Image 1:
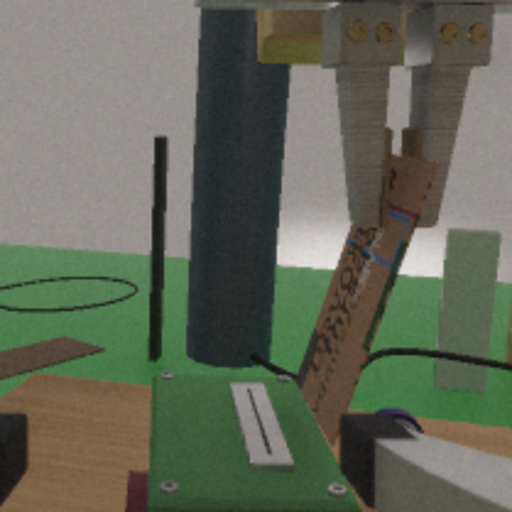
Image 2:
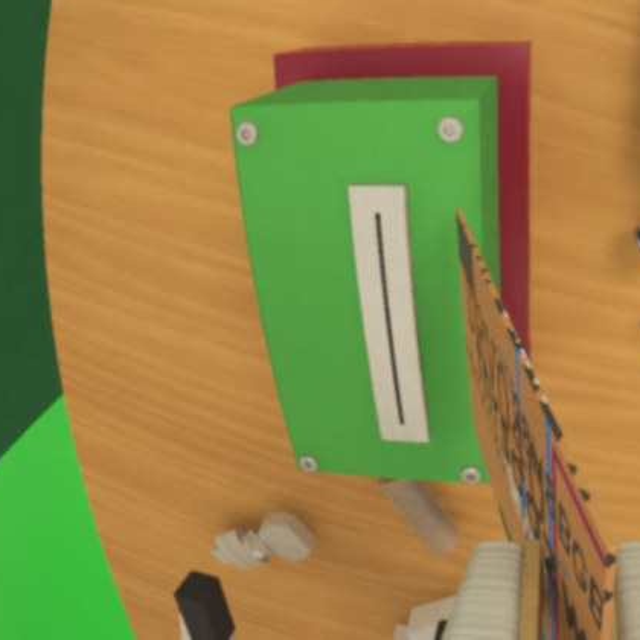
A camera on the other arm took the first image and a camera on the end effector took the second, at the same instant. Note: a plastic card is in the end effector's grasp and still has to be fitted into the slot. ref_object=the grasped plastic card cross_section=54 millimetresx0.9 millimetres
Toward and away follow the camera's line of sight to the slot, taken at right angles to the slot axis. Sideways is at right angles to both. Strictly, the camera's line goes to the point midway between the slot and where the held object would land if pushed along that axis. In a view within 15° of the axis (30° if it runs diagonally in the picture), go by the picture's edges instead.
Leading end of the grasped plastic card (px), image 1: (312, 410)
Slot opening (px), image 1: (258, 417)
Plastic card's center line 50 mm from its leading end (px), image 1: (365, 266)
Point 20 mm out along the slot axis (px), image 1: (261, 357)
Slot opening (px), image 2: (389, 328)
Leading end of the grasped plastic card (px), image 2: (466, 327)
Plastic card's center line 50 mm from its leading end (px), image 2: (520, 487)
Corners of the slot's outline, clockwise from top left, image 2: (374, 217), (380, 217), (404, 421), (399, 421)
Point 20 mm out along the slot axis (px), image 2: (366, 378)
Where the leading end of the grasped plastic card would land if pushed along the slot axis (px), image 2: (467, 323)
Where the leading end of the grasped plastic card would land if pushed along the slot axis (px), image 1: (311, 416)
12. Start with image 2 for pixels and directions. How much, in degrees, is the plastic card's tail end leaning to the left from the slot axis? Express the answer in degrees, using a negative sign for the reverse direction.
-15
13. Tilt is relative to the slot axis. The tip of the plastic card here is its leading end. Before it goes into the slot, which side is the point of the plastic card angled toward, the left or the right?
It's angled toward the left.
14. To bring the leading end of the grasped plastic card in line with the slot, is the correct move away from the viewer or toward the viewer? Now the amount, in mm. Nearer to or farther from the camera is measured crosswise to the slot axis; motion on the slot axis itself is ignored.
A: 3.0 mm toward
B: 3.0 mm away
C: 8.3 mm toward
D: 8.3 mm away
D
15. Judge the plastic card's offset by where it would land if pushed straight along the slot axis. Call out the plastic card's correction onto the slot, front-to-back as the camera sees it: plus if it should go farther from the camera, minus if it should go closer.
+8.3 mm
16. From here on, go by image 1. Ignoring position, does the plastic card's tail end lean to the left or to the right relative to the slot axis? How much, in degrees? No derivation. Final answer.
Right, 15 degrees
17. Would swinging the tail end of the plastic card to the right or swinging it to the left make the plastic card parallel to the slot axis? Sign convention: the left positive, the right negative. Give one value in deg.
15
